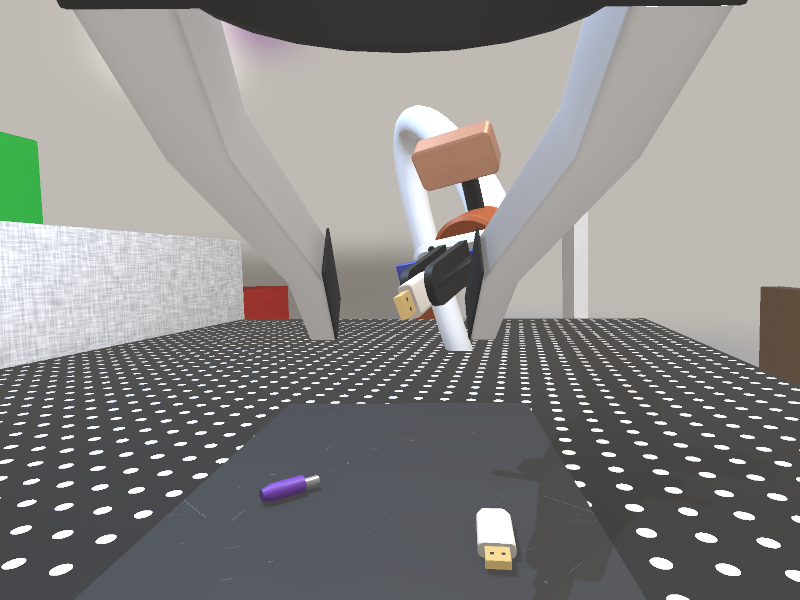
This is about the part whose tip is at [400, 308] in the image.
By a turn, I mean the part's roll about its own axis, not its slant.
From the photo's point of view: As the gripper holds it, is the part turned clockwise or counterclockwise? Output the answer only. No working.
counterclockwise
